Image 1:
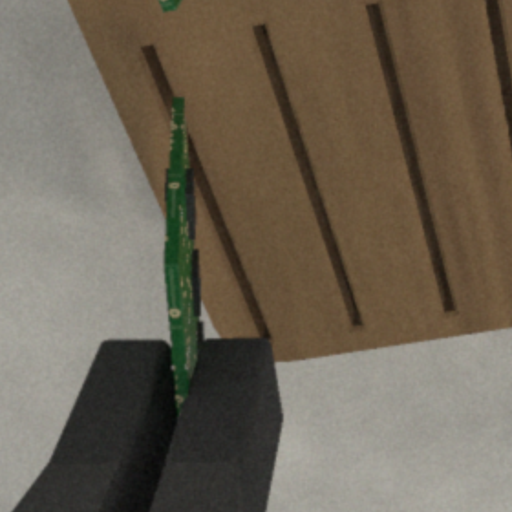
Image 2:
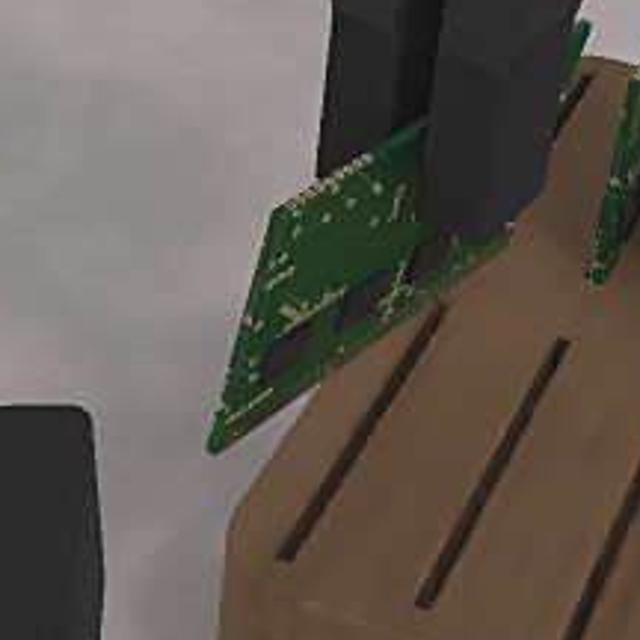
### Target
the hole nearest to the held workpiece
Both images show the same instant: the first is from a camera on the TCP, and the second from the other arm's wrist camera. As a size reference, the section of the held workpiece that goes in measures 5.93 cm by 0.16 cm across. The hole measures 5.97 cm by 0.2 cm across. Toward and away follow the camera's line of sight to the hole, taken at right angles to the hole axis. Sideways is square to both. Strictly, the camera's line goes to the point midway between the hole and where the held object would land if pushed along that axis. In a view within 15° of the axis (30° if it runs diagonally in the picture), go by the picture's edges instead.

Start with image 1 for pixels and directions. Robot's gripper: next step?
Tilt the held workpiece's rear end 11° left, pivoting on its leading end. Roll it 17° counterclockwise, as seen from its rear end. Move the held workpiece 0.5 mm right and 2.1 mm towards the camera. Then push it straight in.
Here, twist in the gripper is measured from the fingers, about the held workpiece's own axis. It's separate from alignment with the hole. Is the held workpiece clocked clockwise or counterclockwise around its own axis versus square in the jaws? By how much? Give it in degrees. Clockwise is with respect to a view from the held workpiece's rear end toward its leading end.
clockwise, 7°
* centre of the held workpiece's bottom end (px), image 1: (190, 261)
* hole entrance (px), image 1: (212, 210)
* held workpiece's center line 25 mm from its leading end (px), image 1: (188, 371)
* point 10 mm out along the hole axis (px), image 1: (200, 244)
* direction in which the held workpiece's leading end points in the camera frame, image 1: [-0.21, -0.63, 0.75]
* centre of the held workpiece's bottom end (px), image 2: (366, 342)
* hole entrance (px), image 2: (371, 416)
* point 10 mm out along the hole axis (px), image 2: (379, 355)
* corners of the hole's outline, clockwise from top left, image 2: (437, 298), (451, 303), (292, 556), (276, 551)
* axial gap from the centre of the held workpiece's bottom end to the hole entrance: 12.3 mm
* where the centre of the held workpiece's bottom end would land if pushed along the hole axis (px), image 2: (355, 418)
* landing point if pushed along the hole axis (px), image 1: (206, 219)
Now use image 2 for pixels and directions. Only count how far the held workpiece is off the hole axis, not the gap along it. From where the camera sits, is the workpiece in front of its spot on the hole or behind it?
in front
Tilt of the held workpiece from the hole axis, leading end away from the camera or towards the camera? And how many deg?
away, 7°
